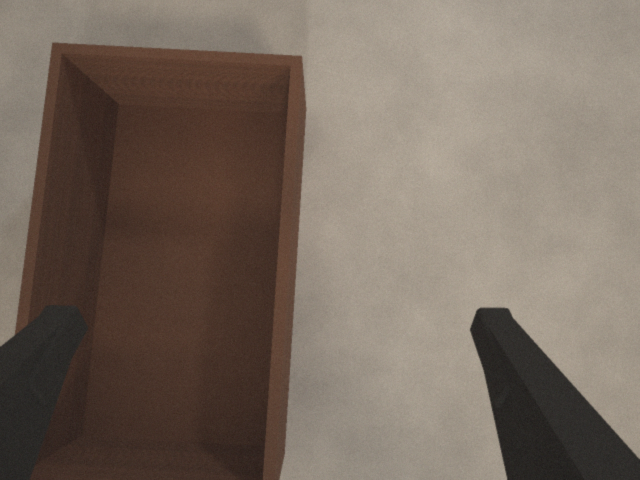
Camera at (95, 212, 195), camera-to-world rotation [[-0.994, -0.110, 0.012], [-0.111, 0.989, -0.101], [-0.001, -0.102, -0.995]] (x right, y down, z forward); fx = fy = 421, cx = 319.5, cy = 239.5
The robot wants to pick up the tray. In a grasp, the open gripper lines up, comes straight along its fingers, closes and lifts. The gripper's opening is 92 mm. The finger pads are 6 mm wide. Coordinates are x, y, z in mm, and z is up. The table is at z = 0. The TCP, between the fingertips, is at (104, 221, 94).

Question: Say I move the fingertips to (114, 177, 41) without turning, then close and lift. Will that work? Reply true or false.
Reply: true
